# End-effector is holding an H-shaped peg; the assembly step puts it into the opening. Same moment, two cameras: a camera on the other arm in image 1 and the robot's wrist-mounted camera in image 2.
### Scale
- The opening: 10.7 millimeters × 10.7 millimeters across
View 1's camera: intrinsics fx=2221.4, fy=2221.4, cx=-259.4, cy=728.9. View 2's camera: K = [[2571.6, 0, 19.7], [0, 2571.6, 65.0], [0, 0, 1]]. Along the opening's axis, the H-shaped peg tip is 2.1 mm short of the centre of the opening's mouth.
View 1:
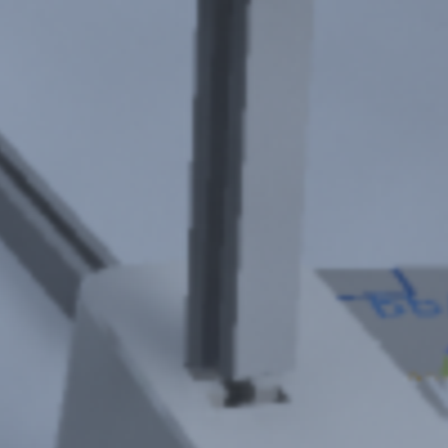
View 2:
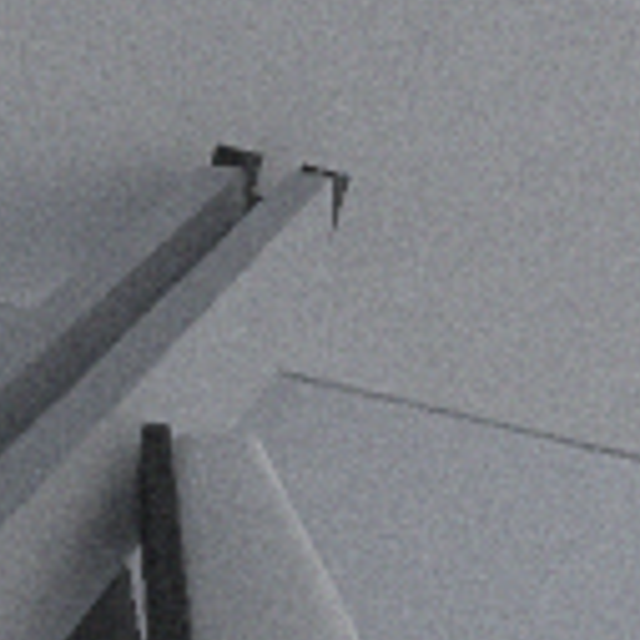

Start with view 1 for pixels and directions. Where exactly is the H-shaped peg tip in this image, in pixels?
(239, 370)

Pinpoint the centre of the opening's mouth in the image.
(237, 383)

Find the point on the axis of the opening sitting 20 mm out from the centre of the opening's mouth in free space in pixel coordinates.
(266, 246)

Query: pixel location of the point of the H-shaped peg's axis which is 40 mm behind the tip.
(253, 50)

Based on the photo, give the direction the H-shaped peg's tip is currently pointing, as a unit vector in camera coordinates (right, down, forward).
[0.04, 0.93, 0.36]

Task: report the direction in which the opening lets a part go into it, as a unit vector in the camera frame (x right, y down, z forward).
[-0.04, 0.76, 0.65]

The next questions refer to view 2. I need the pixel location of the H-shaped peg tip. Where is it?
(266, 233)

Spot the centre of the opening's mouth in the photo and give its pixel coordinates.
(264, 223)

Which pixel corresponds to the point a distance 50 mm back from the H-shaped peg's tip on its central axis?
(65, 442)

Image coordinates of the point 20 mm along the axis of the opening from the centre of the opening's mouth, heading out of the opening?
(290, 320)

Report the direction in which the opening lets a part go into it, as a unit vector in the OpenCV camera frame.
[0.00, -0.28, 0.96]

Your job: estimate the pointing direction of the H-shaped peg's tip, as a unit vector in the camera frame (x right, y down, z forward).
[0.32, -0.18, 0.93]

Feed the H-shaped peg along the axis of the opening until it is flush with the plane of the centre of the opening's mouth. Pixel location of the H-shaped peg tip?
(264, 224)

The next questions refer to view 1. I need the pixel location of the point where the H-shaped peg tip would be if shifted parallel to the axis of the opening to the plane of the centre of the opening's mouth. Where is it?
(236, 383)

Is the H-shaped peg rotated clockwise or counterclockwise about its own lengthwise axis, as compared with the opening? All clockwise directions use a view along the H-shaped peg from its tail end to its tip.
Counterclockwise

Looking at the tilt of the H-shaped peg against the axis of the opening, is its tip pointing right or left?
Right

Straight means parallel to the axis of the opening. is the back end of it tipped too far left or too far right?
left

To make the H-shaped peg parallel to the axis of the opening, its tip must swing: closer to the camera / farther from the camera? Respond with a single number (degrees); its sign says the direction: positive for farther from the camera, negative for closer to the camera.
17

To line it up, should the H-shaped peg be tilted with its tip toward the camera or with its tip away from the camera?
Tilt it 17° with its tip away from the camera.

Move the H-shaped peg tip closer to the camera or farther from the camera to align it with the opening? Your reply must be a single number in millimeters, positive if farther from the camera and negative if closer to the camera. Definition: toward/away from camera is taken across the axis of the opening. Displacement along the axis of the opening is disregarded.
0.0

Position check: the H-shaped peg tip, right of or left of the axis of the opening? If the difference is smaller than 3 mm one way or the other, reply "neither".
neither

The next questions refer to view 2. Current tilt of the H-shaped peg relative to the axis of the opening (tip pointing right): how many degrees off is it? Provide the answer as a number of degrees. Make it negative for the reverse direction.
17
